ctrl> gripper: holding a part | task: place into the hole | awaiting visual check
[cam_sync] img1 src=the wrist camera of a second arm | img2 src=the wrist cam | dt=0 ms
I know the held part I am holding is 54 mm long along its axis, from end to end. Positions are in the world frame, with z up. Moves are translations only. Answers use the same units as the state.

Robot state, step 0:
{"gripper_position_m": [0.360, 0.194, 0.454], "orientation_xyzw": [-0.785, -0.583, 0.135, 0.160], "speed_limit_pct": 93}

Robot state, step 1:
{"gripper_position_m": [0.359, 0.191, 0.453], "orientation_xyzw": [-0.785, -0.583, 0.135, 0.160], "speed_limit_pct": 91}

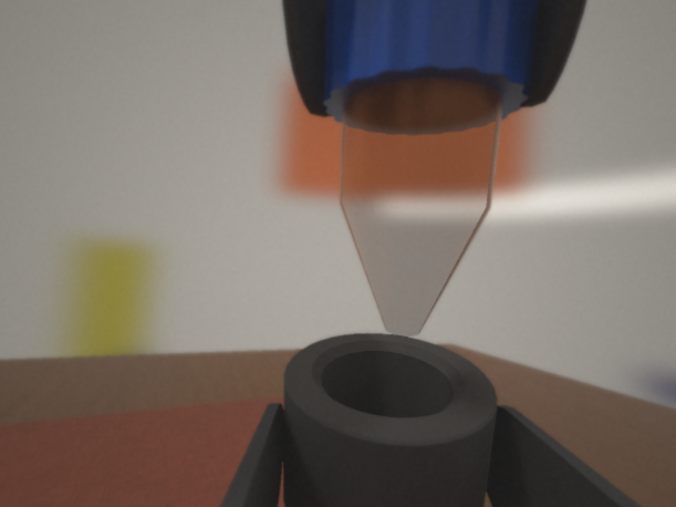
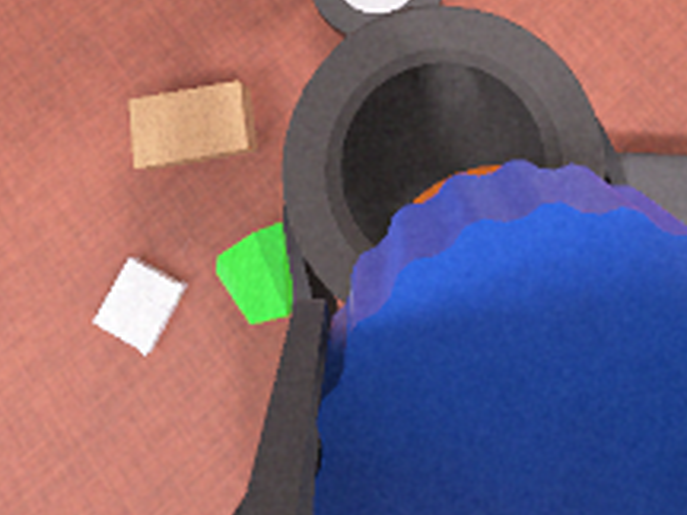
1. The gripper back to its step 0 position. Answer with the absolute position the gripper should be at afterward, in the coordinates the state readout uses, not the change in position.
[0.360, 0.194, 0.454]
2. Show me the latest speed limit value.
91%
